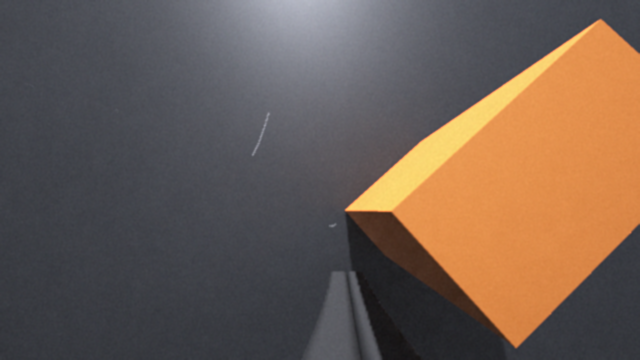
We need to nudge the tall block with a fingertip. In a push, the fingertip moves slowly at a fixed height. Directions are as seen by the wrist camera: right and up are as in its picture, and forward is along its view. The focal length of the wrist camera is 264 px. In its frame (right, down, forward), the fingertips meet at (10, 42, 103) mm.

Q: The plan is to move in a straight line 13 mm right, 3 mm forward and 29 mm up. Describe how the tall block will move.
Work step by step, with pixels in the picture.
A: The push goes from (346, 287) to (378, 213).
In the picture, it goes mostly up.
The center of mass is at (443, 190). Projected to the push's height, it's at (410, 195).
The push's line passes left of the center of mass.
Pushing up, left of the center of mass, turns it clockwise.
Answer: It slides, and turns clockwise by about 10° (seen from above).
